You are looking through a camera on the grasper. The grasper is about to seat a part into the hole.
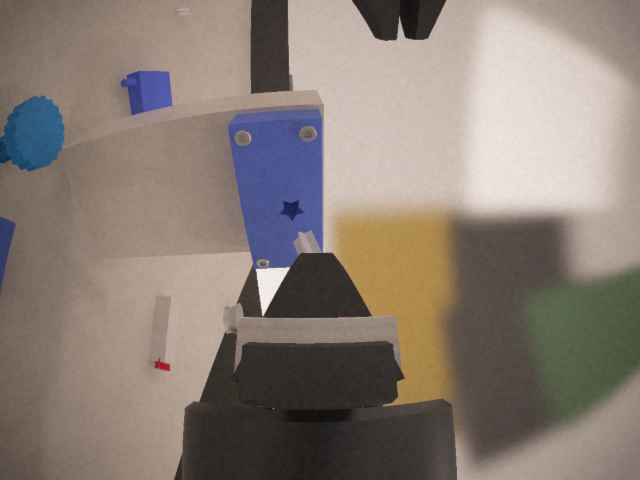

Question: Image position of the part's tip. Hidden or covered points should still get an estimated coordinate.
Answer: (303, 237)
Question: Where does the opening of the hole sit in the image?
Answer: (291, 209)
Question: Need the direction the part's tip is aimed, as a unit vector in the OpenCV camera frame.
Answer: [-0.31, -0.65, 0.69]
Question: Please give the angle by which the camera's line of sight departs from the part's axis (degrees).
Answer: 44 deg
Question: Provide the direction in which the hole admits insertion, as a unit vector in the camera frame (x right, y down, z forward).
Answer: [-0.08, -0.62, 0.78]
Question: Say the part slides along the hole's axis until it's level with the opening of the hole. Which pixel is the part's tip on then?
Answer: (303, 225)
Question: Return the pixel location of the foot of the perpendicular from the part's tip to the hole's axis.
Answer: (291, 221)
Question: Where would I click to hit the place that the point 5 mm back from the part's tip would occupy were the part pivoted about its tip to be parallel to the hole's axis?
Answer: (304, 244)
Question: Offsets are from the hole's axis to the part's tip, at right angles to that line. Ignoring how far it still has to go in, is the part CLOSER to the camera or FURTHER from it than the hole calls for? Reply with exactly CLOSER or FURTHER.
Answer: FURTHER
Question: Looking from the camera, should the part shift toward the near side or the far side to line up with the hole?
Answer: Near side
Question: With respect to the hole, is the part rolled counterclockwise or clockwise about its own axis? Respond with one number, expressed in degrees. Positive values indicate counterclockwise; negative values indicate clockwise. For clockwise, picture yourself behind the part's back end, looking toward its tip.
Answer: -8
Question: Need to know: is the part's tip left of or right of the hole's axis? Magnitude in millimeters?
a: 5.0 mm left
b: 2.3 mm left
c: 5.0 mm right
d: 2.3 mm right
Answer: c
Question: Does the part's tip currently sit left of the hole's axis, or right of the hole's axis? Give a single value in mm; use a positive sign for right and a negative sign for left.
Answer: 5.0
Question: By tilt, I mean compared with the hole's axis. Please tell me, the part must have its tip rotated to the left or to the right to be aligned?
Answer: To the right.
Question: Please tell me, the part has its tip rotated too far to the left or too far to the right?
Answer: Too far to the left.
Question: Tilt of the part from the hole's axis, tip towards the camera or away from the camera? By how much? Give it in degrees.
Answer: towards, 4 deg
